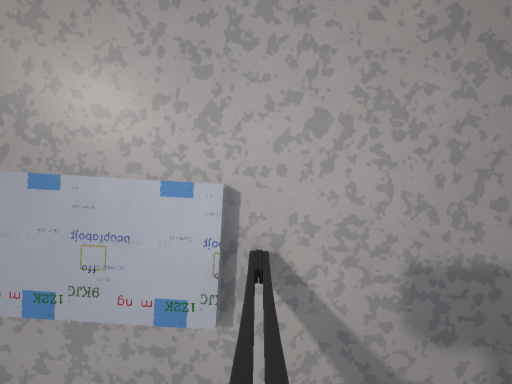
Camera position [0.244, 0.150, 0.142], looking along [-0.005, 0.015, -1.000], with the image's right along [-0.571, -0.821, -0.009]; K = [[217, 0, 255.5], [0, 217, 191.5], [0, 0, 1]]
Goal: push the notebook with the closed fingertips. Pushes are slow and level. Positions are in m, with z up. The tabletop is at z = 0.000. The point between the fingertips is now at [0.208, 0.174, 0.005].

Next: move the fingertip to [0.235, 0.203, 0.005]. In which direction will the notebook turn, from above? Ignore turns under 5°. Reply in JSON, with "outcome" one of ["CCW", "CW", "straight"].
{"outcome": "straight"}

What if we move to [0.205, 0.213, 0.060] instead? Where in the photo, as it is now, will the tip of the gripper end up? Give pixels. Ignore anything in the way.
[182, 366]
